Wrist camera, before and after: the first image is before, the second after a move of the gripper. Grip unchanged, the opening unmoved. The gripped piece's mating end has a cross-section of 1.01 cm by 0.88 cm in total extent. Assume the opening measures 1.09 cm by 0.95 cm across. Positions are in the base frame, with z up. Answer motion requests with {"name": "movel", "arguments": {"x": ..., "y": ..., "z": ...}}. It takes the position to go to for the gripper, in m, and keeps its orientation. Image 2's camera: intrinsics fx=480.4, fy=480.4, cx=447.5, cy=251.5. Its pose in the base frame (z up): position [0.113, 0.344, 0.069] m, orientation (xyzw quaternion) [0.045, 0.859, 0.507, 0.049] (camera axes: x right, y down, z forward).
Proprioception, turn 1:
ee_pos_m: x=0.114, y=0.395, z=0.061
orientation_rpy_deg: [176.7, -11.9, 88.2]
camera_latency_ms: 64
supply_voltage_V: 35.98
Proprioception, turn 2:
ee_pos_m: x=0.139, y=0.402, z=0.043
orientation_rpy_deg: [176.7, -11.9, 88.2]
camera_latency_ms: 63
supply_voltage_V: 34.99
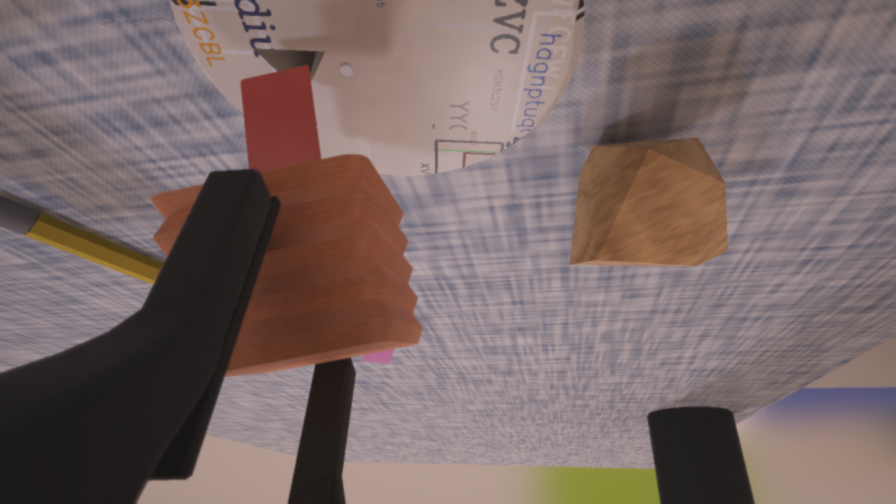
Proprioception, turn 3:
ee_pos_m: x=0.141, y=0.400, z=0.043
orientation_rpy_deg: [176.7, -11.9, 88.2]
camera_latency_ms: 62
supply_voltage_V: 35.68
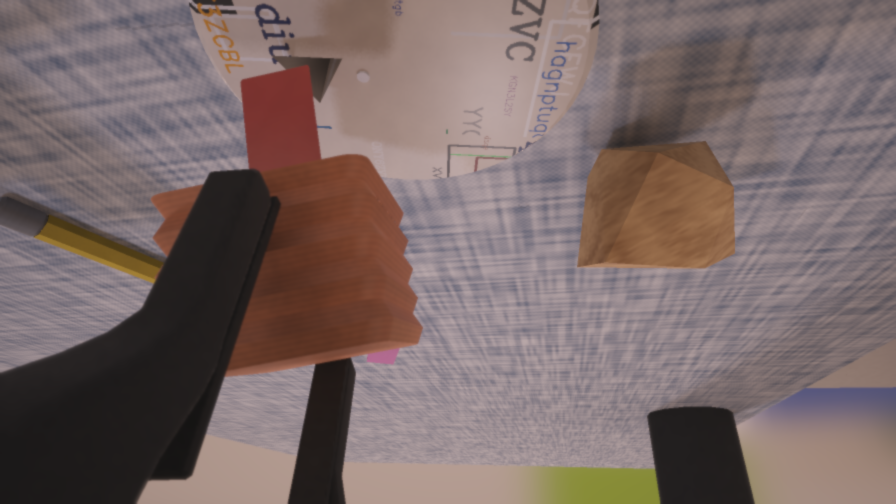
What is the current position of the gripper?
x=0.141, y=0.400, z=0.043

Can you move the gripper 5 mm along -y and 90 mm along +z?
{"name": "movel", "arguments": {"x": 0.141, "y": 0.395, "z": 0.133}}

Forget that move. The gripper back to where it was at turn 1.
{"name": "movel", "arguments": {"x": 0.114, "y": 0.395, "z": 0.061}}
